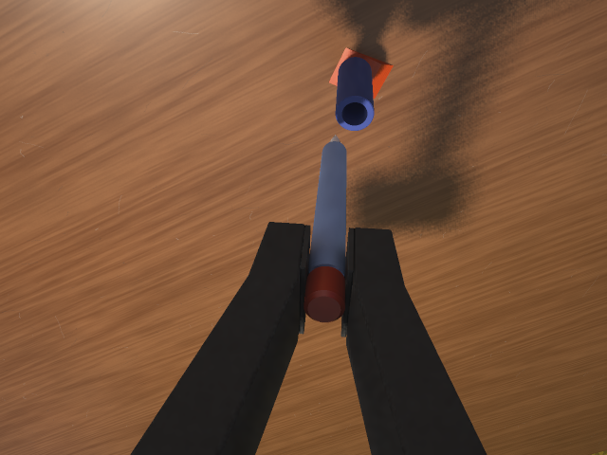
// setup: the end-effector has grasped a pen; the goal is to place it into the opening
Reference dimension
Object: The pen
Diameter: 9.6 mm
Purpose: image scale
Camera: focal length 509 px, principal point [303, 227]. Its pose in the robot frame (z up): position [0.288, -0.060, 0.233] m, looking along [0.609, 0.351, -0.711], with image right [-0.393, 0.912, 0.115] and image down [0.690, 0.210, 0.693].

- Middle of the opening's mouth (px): [354, 114]
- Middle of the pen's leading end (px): [335, 135]
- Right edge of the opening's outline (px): [367, 114]
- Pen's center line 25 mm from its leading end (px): [334, 158]
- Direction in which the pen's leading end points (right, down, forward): [0.08, -0.50, 0.86]
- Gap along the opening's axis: 8.9 mm
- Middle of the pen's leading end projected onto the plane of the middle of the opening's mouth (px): [336, 125]
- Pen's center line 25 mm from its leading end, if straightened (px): [333, 167]
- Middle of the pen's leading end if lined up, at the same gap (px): [354, 124]
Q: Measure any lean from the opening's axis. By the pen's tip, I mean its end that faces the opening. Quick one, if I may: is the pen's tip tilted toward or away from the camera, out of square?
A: Away
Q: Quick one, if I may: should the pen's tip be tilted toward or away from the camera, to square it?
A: Toward
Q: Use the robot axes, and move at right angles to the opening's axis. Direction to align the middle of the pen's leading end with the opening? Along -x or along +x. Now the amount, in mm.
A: 8.4 mm -x
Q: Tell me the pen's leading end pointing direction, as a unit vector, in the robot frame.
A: [0.15, 0.27, -0.95]
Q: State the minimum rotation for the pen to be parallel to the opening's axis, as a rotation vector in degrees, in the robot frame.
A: [-4, 8, 2]
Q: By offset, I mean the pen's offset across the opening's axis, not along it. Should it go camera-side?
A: Yes.
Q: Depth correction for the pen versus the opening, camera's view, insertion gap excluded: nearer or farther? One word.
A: nearer
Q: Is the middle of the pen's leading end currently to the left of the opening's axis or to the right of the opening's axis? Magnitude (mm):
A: 7.9 mm left
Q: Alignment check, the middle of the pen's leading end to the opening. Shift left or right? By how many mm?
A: 7.9 mm right
